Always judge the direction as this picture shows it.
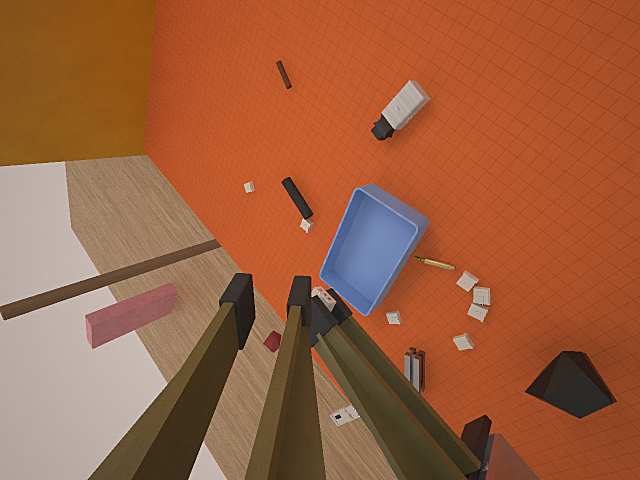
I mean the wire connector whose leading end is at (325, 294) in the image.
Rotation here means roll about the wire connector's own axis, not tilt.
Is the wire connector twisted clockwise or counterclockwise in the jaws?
Clockwise

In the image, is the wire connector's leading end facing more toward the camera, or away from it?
Toward

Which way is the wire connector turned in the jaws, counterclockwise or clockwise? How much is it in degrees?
8° clockwise
